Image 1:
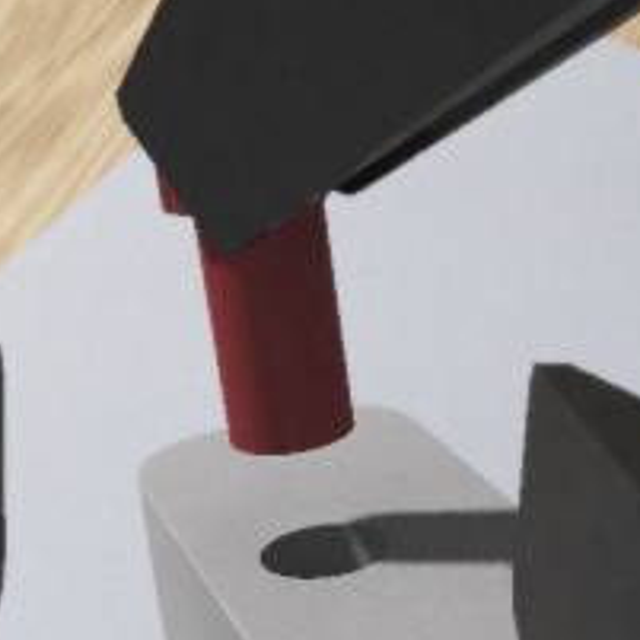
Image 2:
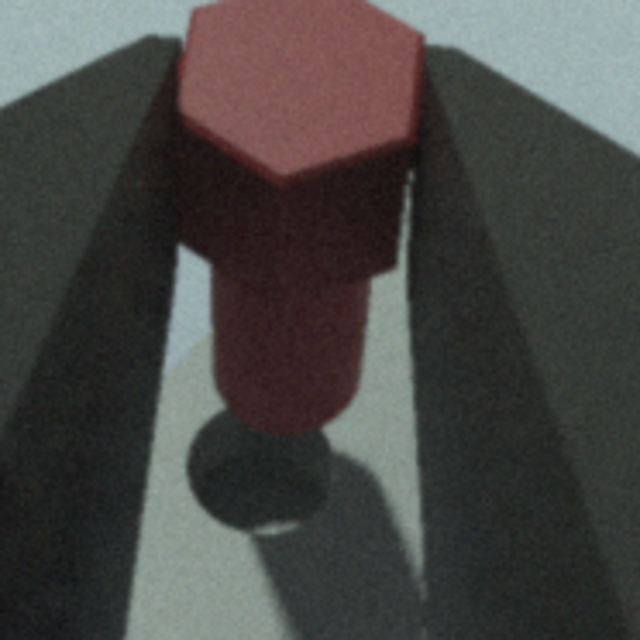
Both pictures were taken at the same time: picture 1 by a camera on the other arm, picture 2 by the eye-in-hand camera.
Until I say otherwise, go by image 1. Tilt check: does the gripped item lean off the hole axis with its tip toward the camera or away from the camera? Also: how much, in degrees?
toward, 0.2 deg
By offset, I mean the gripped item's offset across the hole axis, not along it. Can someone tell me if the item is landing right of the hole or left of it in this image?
It's landing left of it.
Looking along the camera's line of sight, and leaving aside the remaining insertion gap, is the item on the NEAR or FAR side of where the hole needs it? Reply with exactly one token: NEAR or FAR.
FAR
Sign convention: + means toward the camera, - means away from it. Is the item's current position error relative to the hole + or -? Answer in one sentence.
The error is -.
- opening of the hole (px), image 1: (324, 550)
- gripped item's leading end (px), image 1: (292, 431)
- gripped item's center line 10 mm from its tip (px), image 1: (277, 335)
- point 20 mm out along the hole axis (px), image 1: (299, 359)
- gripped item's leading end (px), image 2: (286, 368)
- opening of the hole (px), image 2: (261, 466)
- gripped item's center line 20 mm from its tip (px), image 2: (292, 236)
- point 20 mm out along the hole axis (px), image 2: (265, 355)
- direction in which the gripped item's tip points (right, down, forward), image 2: [0.00, 0.56, 0.83]
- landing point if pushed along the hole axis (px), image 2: (283, 430)
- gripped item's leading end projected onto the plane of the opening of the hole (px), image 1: (306, 538)
